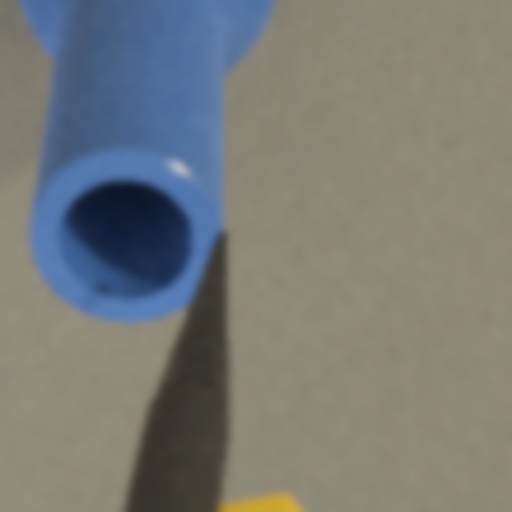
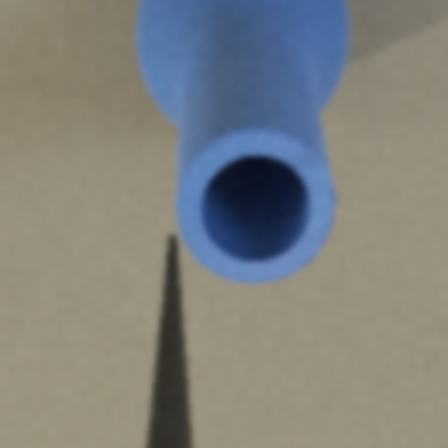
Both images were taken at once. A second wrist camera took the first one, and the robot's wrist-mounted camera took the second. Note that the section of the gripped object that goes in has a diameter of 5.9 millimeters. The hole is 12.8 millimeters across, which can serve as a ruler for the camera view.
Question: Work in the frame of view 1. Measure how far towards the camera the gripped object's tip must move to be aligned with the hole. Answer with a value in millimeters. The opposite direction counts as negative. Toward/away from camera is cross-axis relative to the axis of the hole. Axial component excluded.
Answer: -3.8
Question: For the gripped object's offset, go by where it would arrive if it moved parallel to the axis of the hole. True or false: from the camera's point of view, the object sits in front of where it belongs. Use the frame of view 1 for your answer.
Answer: True
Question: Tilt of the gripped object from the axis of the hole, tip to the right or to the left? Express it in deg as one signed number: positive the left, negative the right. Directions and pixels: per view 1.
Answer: -4
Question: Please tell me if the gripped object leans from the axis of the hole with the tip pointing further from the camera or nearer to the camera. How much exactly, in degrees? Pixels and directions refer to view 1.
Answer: further, 12°
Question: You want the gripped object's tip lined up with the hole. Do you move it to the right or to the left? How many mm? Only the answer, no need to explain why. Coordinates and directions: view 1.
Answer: left, 8.8 mm
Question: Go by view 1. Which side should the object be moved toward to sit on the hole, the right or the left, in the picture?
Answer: left
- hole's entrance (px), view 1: (126, 240)
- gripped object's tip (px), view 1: (221, 237)
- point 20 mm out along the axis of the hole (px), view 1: (117, 354)
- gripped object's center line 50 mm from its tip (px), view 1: (183, 445)
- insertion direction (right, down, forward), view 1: [0.00, -0.64, 0.77]
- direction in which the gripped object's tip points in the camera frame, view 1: [0.05, -0.46, 0.89]
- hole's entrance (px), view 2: (255, 209)
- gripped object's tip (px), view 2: (172, 237)
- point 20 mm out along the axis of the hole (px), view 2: (261, 282)
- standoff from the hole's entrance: 5.3 mm
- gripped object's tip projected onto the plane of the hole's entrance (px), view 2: (173, 219)
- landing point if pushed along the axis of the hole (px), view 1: (221, 209)
